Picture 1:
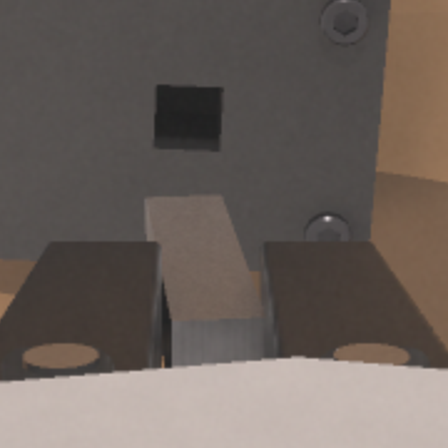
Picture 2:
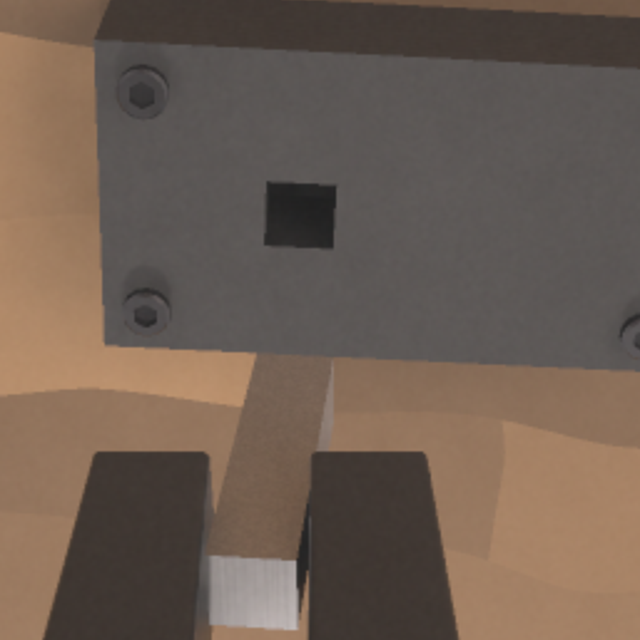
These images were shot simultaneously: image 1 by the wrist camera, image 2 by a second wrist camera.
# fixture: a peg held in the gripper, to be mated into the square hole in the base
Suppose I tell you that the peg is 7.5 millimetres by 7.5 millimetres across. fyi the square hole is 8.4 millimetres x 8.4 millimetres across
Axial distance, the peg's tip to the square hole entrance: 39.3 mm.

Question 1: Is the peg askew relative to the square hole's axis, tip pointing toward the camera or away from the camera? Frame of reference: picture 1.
Away

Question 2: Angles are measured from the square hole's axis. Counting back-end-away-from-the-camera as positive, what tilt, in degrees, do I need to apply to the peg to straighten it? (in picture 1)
2 degrees

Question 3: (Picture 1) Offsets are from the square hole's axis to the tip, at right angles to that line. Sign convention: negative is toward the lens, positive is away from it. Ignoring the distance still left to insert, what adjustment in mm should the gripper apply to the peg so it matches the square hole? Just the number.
0.6
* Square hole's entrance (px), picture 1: (188, 118)
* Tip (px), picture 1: (183, 232)
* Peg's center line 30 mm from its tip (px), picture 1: (217, 356)
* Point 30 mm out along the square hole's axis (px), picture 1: (187, 204)
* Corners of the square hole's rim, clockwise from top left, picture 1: (156, 84), (223, 87), (219, 151), (153, 148)
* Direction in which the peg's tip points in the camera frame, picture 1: [-0.10, -0.22, 0.97]
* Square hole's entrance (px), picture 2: (300, 215)
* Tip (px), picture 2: (295, 387)
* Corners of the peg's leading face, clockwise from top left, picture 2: (256, 353), (333, 357), (333, 421), (258, 417)
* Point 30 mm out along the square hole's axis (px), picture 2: (294, 336)
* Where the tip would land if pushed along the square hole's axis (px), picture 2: (303, 220)
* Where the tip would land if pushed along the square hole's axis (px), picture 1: (185, 113)

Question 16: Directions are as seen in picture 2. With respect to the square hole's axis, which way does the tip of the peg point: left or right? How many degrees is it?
Right, 5°

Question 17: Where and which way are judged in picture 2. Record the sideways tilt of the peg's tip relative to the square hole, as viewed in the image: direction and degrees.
Right, 5°

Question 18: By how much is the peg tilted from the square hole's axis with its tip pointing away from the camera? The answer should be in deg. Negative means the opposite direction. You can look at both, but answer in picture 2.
-3

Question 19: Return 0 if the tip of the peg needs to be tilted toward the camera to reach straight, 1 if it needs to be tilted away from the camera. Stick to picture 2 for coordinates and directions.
1
